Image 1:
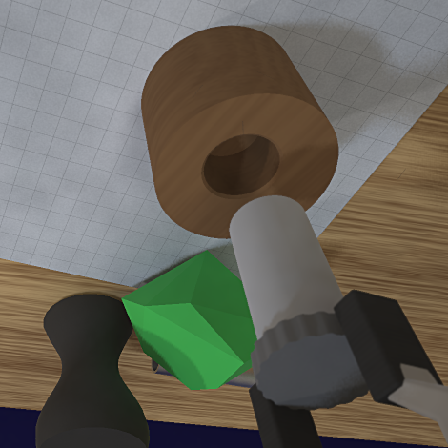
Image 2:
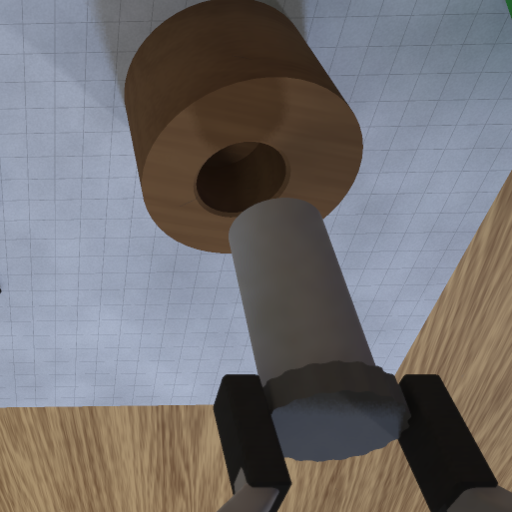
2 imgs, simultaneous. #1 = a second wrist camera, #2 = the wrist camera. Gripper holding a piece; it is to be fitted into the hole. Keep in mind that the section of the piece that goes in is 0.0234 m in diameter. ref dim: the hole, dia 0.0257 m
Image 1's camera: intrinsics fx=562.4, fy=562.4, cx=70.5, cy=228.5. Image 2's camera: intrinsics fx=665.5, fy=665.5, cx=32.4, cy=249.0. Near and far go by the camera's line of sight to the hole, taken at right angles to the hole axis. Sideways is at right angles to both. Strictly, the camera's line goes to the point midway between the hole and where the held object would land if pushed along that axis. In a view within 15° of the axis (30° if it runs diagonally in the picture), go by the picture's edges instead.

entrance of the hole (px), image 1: [242, 168]
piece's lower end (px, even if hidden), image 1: [266, 224]
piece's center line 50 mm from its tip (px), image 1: [311, 350]
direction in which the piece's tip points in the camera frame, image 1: [0.05, -0.63, 0.78]
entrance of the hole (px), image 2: [241, 180]
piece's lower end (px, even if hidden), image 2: [274, 228]
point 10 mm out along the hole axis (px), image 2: [249, 202]
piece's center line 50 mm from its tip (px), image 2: [322, 398]
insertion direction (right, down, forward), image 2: [0.00, -0.68, 0.74]
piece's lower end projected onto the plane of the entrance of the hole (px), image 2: [250, 170]
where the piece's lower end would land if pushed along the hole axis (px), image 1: [248, 175]
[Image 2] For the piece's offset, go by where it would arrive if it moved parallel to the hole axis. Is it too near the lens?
Yes
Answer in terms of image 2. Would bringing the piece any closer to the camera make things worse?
Yes
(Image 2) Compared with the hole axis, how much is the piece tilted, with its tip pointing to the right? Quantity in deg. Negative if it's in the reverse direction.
4
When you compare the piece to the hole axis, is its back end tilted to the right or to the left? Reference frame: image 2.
left
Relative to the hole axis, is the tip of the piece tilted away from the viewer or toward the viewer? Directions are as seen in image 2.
toward
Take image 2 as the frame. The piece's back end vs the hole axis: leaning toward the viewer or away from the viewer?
away
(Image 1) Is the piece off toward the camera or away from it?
away
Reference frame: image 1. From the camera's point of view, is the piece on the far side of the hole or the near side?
The far side
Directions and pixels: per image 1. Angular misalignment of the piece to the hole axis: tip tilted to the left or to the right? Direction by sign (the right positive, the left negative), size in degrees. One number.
1
